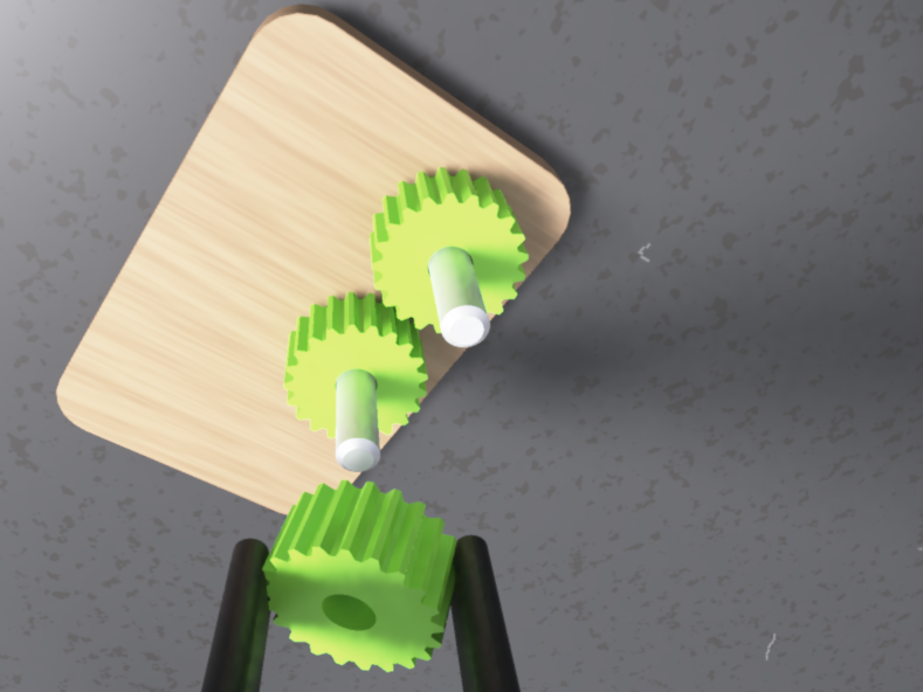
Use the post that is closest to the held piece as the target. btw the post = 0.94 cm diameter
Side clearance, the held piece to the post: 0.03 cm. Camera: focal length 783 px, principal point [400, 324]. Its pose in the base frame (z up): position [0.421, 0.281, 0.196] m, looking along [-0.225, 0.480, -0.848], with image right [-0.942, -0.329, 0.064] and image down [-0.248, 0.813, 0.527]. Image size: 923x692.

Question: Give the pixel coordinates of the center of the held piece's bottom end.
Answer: [372, 544]
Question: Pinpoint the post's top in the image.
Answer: [358, 460]
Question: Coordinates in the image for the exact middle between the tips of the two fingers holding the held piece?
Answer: [361, 573]
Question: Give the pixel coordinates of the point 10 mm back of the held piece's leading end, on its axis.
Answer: [357, 587]
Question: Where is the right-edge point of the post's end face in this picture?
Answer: [373, 459]
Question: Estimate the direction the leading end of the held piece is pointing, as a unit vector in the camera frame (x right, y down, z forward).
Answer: [0.24, -0.56, 0.79]
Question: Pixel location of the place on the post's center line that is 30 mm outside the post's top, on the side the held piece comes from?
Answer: [361, 574]
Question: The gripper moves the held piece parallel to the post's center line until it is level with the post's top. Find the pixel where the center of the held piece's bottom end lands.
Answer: [369, 474]
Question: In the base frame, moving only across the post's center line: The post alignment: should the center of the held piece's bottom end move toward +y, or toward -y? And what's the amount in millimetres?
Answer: 3.2 mm -y
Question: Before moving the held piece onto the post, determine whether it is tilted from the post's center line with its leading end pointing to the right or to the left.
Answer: Right
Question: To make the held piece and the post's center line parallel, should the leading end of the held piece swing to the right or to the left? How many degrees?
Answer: 18° left
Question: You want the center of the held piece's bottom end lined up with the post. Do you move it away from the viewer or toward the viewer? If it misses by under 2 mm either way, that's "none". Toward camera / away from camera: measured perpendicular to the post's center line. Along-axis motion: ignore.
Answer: Toward
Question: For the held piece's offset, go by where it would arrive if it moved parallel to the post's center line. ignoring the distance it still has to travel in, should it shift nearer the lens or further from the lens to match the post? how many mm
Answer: nearer the lens, 4.2 mm
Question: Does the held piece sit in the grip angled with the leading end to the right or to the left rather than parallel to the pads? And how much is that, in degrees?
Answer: 17° right
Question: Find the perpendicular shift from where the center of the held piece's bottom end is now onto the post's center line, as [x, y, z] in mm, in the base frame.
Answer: [3.5, -3.2, 0.0]
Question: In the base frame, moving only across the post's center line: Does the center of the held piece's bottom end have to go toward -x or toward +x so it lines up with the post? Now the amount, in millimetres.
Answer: 3.5 mm +x
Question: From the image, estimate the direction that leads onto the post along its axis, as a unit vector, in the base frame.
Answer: [0.00, 0.00, -1.00]
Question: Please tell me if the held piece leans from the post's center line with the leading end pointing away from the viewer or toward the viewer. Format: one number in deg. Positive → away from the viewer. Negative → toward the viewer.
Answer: -4
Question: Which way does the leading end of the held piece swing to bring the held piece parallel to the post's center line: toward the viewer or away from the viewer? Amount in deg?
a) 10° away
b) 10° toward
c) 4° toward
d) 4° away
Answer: d
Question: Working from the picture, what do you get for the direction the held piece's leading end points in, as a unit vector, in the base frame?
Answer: [-0.27, -0.16, -0.95]
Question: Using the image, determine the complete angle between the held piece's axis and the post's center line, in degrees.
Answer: 18
